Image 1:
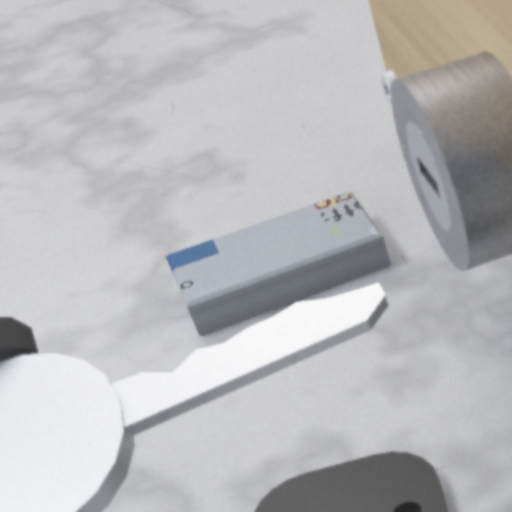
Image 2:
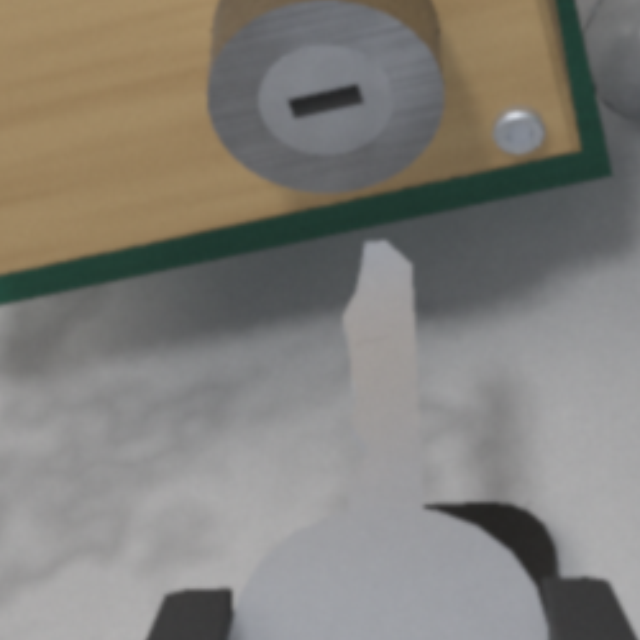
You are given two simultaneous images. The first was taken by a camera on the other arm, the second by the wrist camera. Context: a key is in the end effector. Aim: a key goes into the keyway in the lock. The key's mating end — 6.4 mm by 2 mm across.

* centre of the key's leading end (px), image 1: (383, 294)
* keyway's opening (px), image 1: (428, 177)
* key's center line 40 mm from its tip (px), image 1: (31, 448)
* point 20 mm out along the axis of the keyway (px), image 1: (249, 237)
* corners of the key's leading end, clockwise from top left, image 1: (378, 282), (384, 294), (389, 305), (383, 293)
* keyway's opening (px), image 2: (325, 101)
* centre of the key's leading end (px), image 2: (375, 248)
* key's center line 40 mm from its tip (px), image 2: (388, 625)
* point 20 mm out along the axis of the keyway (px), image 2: (325, 243)
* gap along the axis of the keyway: 8.5 mm
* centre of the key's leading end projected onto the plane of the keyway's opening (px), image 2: (374, 190)
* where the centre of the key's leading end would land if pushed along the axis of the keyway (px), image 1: (454, 268)
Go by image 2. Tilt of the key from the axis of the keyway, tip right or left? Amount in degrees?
0°
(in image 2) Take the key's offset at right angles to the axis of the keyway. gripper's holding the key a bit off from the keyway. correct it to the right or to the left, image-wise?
to the left
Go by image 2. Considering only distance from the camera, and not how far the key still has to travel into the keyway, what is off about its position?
It is too far from the camera
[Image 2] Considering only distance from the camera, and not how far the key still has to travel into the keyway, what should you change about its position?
Move it closer to the camera
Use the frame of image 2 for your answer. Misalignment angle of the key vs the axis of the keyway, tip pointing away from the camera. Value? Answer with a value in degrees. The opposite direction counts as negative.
-6
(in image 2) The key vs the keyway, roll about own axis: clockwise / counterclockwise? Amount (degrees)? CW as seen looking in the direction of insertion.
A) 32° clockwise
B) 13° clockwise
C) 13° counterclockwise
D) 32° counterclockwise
B
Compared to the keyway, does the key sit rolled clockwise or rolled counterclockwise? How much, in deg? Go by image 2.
clockwise, 13°
